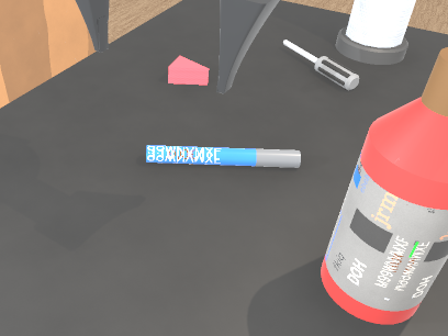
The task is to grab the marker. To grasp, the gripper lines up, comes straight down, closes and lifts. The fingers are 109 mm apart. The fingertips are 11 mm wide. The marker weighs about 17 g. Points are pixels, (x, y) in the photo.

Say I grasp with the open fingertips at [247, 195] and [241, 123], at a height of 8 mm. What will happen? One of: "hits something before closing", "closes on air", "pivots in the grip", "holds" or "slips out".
holds
